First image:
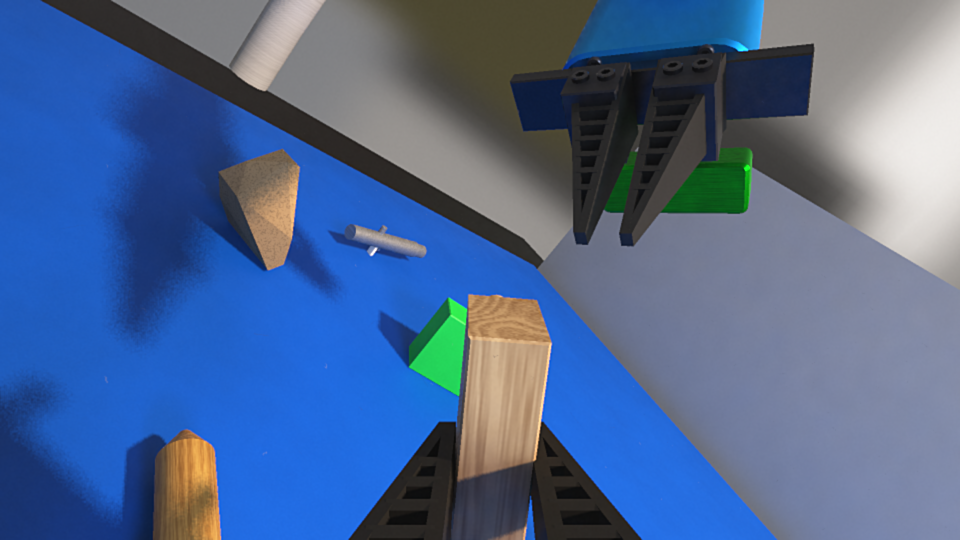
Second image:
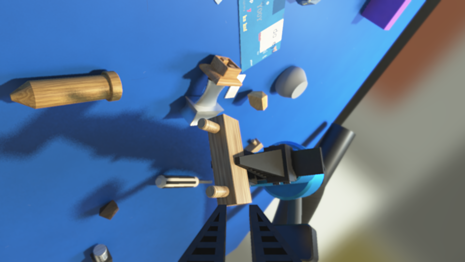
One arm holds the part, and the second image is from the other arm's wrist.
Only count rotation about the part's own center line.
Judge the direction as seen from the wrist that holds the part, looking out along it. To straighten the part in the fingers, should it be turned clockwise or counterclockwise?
counterclockwise
